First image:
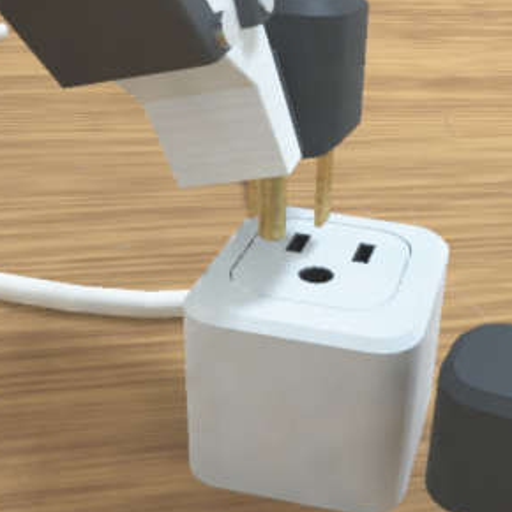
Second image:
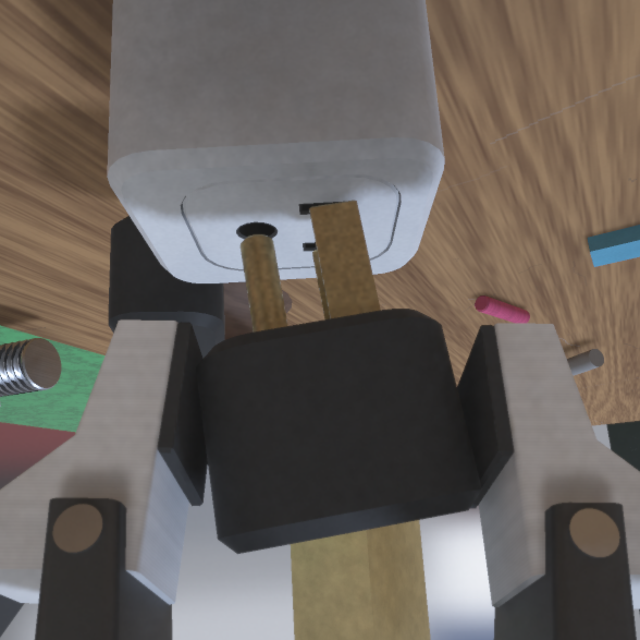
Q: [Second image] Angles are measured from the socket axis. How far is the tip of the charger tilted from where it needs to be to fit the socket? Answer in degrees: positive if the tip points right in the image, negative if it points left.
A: -7°
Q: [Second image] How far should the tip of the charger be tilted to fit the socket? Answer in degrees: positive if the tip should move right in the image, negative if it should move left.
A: +7°
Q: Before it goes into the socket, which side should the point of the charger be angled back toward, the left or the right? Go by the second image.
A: It should be angled back toward the right.
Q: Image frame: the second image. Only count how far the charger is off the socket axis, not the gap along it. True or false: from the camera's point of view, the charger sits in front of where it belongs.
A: True
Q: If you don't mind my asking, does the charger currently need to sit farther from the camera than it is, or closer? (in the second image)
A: farther
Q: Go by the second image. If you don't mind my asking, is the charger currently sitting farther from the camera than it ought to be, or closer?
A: closer
